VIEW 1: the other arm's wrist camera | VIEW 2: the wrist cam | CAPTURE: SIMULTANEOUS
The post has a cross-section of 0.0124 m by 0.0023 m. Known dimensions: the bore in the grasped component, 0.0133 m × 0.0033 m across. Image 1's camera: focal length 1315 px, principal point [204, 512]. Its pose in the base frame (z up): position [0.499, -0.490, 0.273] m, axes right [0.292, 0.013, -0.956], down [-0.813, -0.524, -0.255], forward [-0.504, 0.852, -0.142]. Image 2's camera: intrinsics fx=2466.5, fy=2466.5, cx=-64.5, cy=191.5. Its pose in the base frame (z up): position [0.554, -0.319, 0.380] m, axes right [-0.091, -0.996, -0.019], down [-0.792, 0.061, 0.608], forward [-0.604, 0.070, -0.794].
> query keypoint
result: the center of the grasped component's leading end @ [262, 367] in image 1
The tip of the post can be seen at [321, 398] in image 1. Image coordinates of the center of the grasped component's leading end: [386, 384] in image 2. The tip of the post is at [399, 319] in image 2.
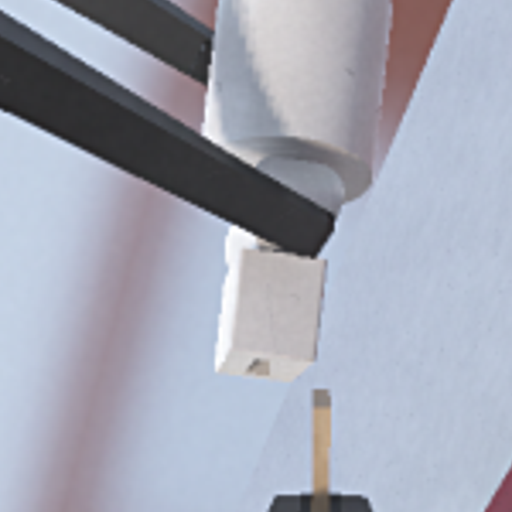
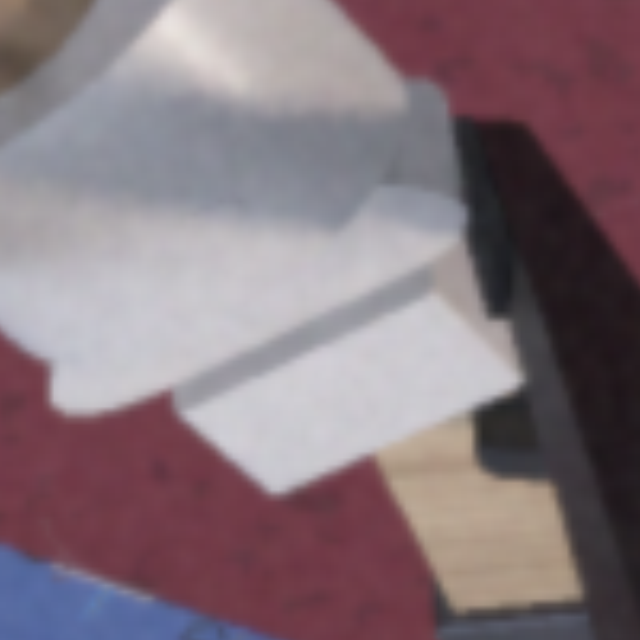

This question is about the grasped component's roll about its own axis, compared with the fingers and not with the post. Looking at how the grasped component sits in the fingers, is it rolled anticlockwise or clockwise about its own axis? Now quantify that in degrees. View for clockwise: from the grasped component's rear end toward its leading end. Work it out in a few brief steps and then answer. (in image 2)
Across its leading end, its midline runs from [265, 440] to [514, 325]
Square in the fingers, that would run from [264, 432] to [516, 333]
So it's rolled about 4° anticlockwise
Answer: anticlockwise, 4°

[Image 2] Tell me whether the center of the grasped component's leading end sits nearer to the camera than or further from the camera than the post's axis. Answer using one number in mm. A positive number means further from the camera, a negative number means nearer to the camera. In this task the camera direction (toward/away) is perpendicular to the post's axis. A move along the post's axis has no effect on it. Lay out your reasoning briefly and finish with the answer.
Image 2: leading end at [386, 384], post at [399, 319]
Image 1: leading end at [262, 367], post at [321, 398]
Let g be the gap along the axis, d the offset away from image 2's camera, and s the offset to the right in image 2
s ≈ -2.8 mm
In image 2 it looks -3.9 mm out along the axis: 0.53 g + 0.85 d + 0.01 s = -3.9
In image 1 it looks 3.8 mm out along the axis: 0.98 g + 0.06 d - 0.18 s = 3.8
Solving: g = 3.8 mm, d = -6.9 mm
Answer: -6.9

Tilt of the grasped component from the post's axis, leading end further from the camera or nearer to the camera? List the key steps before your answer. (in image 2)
Leading end at [386, 384]
30 mm back along its center line: [147, 158]
If it were straight, that would be at [281, 163]
The difference has a component of 75.3 px further from the camera
At about 12.53 px/mm, that's 75.3 / 12.53 = 6.0 mm
Its rear end leans asin(6.0 / 30) = 12° that way, so its leading end points nearer to the camera
Answer: nearer

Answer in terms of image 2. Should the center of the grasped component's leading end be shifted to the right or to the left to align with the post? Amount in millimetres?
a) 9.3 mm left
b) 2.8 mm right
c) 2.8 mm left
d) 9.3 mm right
b

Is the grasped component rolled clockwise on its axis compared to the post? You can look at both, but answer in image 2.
no

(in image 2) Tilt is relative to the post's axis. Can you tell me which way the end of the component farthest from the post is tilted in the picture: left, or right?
Left

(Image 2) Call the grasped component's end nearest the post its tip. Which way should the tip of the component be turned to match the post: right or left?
Left
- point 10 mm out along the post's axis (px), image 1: [321, 318]
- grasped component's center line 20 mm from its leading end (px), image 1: [280, 212]
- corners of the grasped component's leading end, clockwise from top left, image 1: [227, 350], [316, 361], [292, 383], [213, 373]
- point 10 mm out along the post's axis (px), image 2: [369, 251]
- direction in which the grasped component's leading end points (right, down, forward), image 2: [0.62, 0.54, 0.57]
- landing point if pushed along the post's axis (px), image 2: [398, 408]
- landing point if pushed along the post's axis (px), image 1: [262, 397]

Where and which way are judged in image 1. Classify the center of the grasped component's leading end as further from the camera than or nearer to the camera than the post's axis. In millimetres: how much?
further, 0.6 mm

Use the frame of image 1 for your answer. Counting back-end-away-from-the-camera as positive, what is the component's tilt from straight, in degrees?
18 degrees

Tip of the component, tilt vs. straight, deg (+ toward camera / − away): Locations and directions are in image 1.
18°

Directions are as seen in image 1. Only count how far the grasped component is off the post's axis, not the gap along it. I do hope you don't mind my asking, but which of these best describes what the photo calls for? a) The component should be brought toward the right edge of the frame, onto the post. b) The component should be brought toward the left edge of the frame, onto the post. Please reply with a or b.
a

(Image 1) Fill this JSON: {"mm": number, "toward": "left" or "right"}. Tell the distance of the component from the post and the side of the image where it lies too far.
{"mm": 7.5, "toward": "left"}
